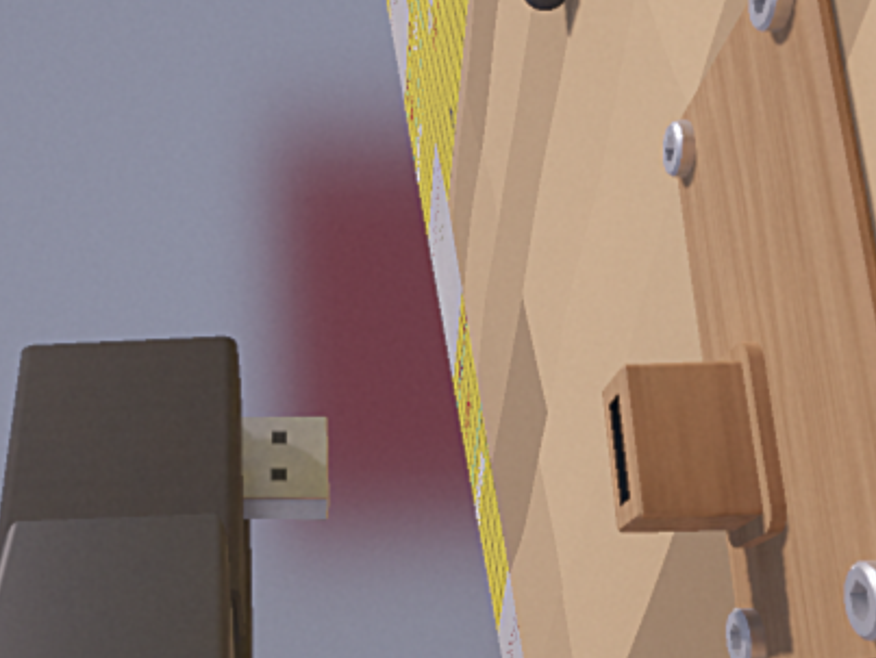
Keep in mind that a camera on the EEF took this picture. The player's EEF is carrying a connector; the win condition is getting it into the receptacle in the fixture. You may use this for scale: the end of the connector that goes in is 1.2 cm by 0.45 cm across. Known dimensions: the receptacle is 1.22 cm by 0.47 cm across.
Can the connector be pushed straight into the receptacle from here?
No. Roll the connector 22° clockwise, as seen from its rear end. Shift the connector 1.0 mm toward the top of the picture and 4.6 mm nearer to the camera. Then slide it straight in.
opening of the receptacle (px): [619, 449]
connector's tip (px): [327, 467]
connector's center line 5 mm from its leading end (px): [285, 467]
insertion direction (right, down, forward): [1.00, -0.03, -0.04]
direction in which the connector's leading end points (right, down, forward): [1.00, 0.00, -0.05]
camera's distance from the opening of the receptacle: 14.4 cm
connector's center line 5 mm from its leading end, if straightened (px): [285, 468]
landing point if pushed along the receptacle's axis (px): [609, 459]
